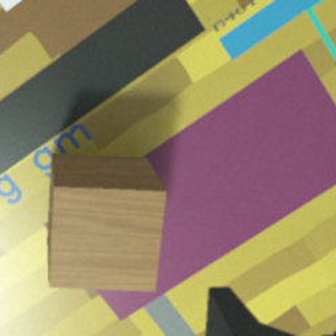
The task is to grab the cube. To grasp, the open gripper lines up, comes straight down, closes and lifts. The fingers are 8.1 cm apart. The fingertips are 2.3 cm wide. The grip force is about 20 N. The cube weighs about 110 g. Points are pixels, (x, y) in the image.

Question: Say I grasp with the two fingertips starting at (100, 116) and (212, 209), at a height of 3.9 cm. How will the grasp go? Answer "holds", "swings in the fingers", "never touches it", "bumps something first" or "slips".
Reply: slips
